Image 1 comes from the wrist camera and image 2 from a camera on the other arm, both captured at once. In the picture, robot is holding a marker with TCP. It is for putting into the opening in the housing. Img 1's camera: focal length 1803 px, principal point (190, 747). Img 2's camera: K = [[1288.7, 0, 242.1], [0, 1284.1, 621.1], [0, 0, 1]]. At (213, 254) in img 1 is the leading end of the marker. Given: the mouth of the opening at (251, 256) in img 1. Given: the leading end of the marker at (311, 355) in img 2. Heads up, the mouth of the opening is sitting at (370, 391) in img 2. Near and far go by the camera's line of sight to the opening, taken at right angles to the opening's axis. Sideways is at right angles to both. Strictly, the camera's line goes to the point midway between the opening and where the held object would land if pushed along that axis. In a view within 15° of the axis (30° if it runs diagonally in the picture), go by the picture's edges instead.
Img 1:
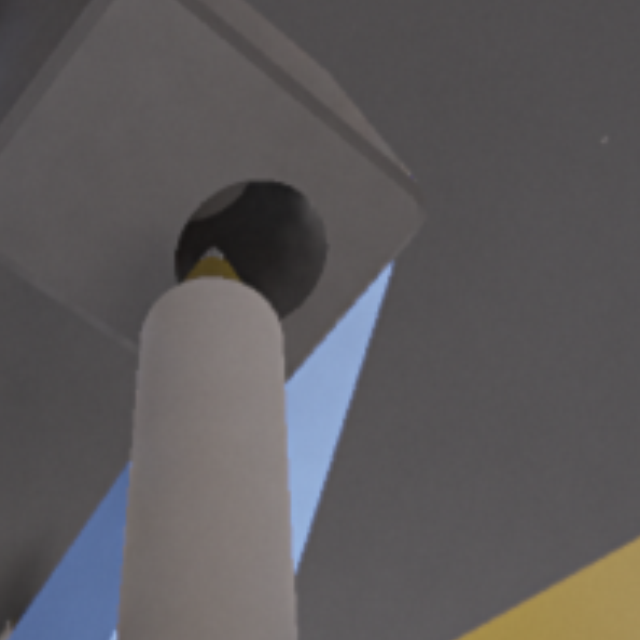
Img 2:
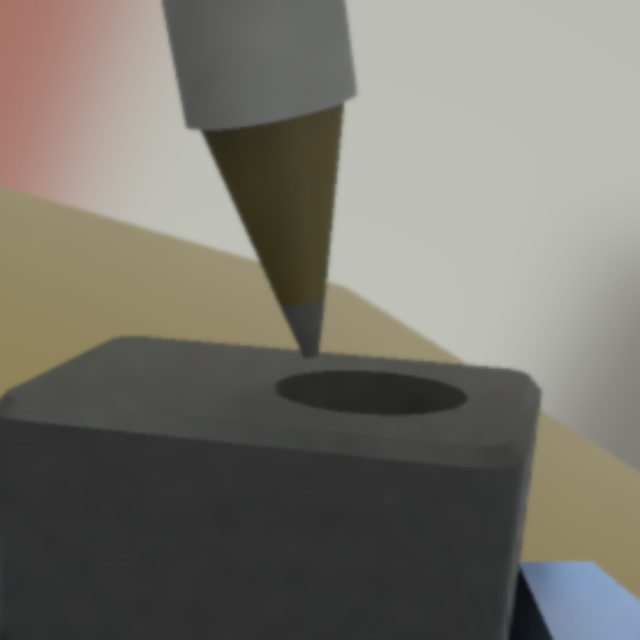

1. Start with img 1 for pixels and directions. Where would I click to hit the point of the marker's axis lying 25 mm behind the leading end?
(210, 397)

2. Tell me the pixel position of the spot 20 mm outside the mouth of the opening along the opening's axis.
(313, 362)

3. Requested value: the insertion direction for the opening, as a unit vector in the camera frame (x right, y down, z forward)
[-0.22, -0.62, 0.75]

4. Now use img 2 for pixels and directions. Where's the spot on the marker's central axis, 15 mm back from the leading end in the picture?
(275, 134)

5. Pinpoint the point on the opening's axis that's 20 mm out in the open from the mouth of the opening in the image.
(393, 89)

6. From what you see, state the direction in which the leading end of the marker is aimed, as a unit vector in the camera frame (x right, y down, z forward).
[0.18, 0.86, 0.48]

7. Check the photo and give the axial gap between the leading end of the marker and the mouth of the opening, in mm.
2.5

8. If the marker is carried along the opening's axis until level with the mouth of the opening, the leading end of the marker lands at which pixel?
(309, 389)

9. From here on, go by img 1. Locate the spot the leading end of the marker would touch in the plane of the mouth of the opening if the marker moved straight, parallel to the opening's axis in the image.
(206, 242)

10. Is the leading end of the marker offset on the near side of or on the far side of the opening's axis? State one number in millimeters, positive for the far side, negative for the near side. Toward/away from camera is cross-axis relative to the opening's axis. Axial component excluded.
-3.4

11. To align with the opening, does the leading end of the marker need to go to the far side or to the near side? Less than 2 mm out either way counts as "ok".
far side

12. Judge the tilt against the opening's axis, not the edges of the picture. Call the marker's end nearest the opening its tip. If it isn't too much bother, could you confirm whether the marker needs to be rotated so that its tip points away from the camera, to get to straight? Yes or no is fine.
No

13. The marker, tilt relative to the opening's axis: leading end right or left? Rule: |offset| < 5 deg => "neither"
right

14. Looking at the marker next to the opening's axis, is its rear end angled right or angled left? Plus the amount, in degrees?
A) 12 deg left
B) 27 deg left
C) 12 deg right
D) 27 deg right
A
